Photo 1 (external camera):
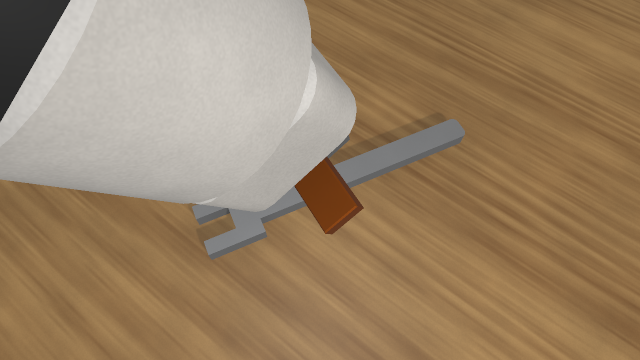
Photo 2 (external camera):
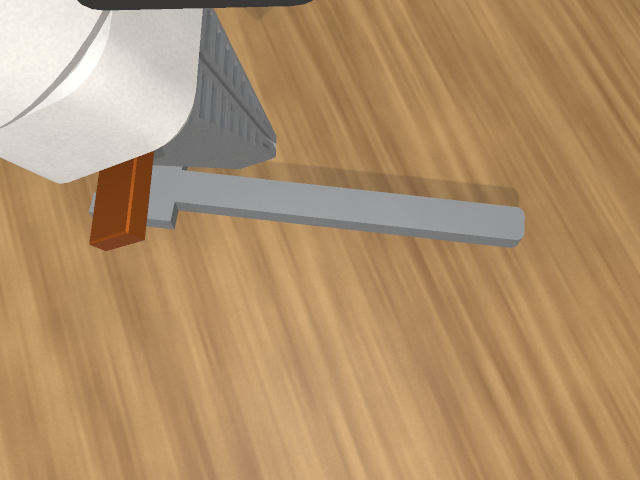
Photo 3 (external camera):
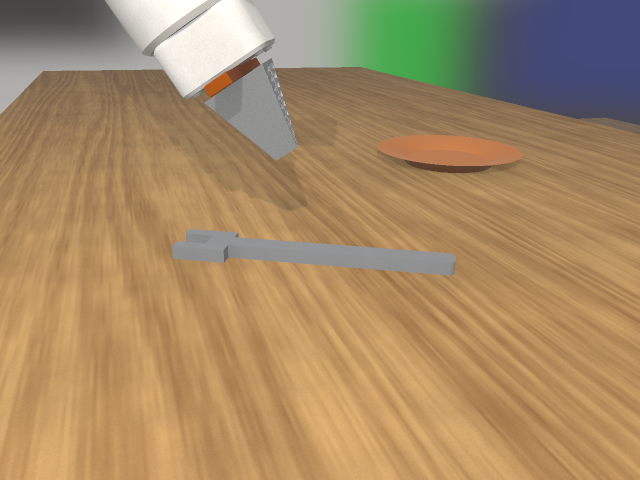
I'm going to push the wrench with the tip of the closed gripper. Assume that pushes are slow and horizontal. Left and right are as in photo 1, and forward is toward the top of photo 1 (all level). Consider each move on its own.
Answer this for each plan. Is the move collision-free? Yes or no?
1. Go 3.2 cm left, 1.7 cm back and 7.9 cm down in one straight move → No
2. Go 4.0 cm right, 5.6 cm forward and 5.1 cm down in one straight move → Yes
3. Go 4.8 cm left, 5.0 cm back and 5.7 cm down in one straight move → Yes
